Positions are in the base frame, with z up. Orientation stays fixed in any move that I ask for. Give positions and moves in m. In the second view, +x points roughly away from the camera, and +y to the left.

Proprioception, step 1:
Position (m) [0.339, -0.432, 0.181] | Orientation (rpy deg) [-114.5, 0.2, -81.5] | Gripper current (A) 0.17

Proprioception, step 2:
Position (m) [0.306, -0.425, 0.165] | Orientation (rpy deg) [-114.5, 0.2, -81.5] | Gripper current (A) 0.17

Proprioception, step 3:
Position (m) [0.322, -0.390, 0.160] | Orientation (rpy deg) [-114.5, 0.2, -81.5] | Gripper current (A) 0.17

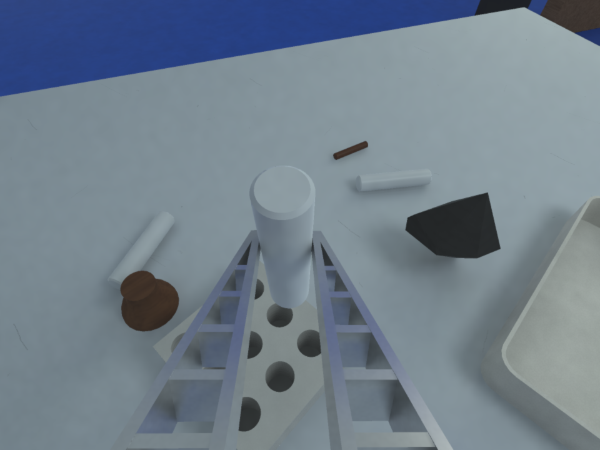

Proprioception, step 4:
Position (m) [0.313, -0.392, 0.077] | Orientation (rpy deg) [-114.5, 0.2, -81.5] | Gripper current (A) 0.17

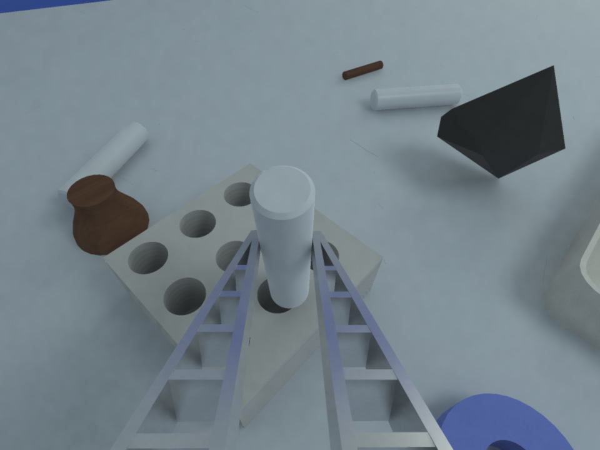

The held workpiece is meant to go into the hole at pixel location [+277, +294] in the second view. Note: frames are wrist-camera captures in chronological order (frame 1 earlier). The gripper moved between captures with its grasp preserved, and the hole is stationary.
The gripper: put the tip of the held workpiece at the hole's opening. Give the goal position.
[0.313, -0.387, 0.073]
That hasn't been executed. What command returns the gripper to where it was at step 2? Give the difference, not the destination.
[-0.007, -0.033, 0.088]
